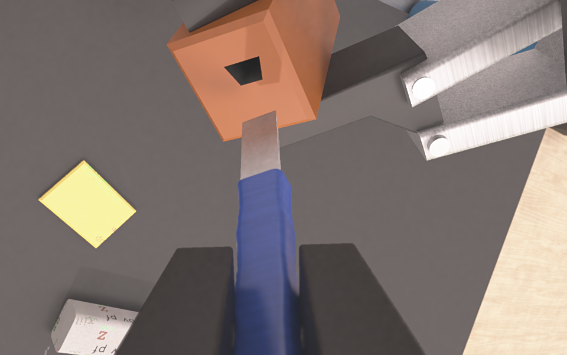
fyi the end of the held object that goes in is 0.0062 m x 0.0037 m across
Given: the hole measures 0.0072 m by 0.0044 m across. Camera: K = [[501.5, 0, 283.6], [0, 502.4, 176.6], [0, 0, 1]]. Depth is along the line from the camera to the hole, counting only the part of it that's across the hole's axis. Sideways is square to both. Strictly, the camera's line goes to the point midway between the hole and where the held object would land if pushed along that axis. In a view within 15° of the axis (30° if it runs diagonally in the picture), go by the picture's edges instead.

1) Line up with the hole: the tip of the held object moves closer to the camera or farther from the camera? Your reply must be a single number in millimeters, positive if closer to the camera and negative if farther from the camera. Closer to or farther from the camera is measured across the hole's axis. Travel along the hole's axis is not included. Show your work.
Leading end at (263, 123), hole at (246, 72)
Gap along the axis ≈ 8.5 mm
Pushed straight in, it lands at (273, 97)
Its miss has a component of 12.4 px farther from the camera
Scale that way ≈ 4.63 px/mm
Offset = 12.4 / 4.63 = 2.7 mm
Answer: 2.7

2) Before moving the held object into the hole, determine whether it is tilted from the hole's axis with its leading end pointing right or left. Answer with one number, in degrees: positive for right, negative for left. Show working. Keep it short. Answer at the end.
Leading end at (263, 123)
30 mm back along its center line: (266, 263)
If it were straight, that would be at (213, 259)
The difference has a component of 49.2 px right
At about 7.8 px/mm, that's 49.2 / 7.8 = 6.3 mm
Its rear end leans asin(6.3 / 30) = 12° that way, so its leading end points left
Answer: -12

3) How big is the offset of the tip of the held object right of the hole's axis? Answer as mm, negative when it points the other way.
6.2

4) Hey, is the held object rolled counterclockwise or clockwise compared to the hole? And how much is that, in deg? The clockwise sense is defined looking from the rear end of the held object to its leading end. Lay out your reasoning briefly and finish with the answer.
Across its leading end, its midline runs from (247, 129) to (279, 118)
Matched to the hole, that would run from (247, 129) to (279, 117)
So it's rolled about 1° clockwise
Answer: 1° clockwise
